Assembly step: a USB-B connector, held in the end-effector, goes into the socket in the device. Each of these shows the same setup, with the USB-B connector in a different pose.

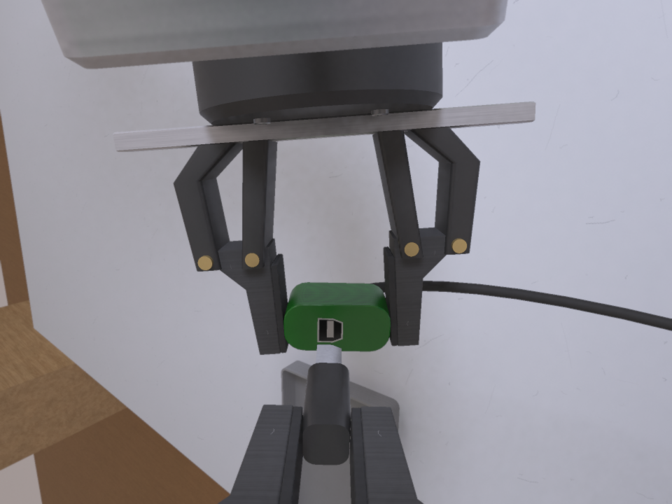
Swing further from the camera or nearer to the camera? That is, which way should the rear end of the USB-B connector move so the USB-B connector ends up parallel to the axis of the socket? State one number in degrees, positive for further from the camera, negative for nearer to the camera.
0
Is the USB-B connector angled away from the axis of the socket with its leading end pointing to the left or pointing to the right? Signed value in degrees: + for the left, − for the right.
0
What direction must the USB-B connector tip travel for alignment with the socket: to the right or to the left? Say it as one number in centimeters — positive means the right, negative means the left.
0.0
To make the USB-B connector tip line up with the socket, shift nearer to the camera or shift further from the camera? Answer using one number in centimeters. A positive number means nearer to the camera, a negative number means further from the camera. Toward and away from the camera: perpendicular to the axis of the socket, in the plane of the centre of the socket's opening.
0.0
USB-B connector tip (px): (329, 355)
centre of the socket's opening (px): (330, 330)
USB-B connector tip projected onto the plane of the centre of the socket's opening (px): (330, 330)

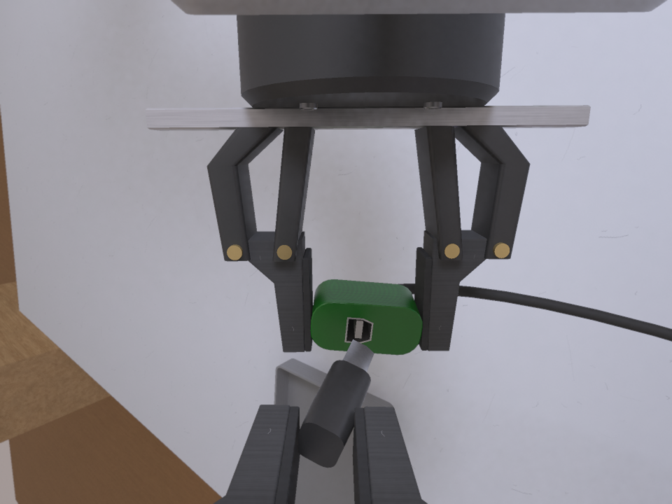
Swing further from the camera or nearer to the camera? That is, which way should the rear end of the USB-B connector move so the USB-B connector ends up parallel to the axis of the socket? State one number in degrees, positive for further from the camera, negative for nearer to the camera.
-2
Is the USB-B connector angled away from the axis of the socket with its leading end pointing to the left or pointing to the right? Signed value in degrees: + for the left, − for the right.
-19
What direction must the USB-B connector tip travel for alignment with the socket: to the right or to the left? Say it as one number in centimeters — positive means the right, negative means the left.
0.0
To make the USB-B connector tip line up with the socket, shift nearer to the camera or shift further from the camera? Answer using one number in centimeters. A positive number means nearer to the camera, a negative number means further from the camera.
+0.1
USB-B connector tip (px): (360, 354)
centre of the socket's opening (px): (359, 330)
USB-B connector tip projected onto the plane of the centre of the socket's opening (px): (358, 334)

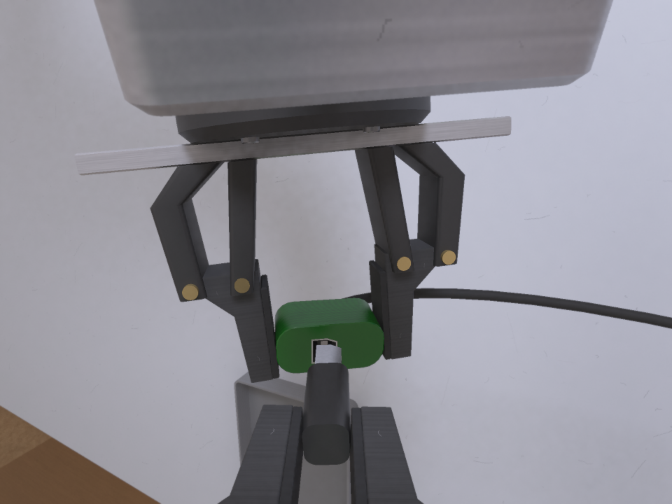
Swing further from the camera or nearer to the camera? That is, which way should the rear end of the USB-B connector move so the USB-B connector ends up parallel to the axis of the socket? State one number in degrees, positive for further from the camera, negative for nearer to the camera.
+2
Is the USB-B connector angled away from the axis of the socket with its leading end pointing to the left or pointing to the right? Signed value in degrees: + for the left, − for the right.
-10
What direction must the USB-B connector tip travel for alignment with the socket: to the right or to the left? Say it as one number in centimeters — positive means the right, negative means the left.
-0.1
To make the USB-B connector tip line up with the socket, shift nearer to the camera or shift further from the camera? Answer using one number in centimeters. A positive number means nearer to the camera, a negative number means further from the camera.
-0.4
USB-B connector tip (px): (329, 355)
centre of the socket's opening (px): (324, 350)
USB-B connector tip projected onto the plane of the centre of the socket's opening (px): (324, 338)

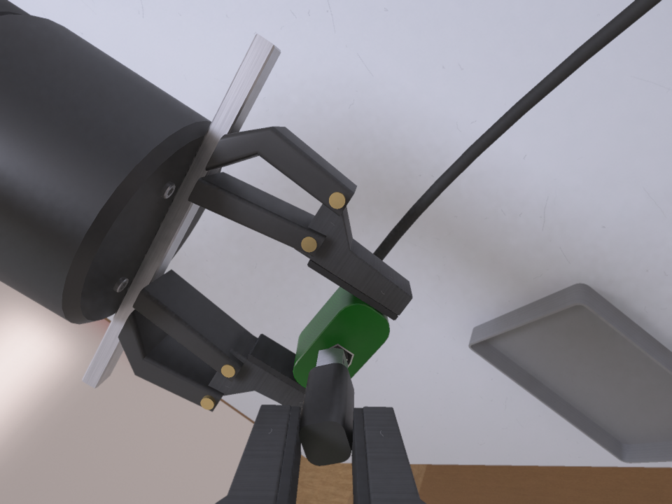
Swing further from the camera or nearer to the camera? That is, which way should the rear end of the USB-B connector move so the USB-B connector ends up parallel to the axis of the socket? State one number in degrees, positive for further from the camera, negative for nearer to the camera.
+2
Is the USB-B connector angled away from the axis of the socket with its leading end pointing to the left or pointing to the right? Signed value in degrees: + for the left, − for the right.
-3
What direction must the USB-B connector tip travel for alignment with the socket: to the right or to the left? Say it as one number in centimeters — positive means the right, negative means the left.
+0.1
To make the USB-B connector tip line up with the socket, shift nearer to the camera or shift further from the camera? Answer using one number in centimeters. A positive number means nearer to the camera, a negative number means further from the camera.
-0.2
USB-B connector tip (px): (334, 358)
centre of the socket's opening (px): (337, 358)
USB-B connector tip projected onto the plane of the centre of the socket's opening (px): (334, 351)

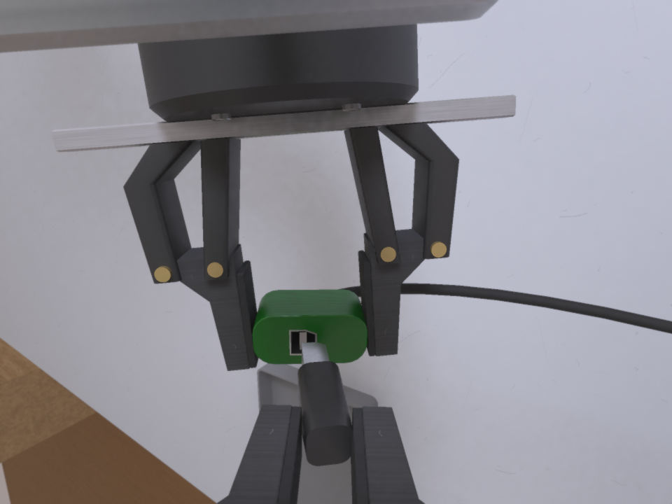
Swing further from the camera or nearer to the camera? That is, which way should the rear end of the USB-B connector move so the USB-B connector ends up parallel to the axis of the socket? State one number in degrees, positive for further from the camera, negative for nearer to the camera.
-1
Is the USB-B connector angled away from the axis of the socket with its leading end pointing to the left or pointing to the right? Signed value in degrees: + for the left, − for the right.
+6
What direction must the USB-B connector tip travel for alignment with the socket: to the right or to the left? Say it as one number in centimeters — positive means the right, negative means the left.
-0.3
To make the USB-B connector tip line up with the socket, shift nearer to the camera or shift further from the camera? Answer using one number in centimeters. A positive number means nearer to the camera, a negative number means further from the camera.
0.0
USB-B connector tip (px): (313, 353)
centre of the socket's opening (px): (303, 342)
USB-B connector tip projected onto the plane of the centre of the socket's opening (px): (313, 342)

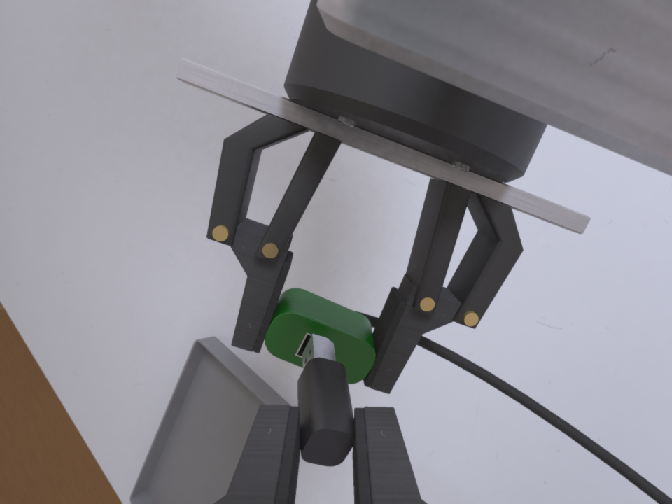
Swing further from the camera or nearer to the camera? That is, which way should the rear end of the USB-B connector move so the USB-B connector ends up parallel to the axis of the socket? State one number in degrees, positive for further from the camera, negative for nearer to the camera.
-7
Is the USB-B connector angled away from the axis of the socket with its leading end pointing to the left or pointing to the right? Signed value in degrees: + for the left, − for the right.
+7
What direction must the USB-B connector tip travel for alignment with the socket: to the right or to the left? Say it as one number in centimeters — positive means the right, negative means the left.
-0.2
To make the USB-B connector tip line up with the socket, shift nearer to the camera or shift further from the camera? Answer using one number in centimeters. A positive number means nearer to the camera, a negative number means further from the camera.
-0.6
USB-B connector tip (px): (318, 346)
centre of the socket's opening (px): (313, 348)
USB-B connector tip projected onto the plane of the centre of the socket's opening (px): (319, 334)
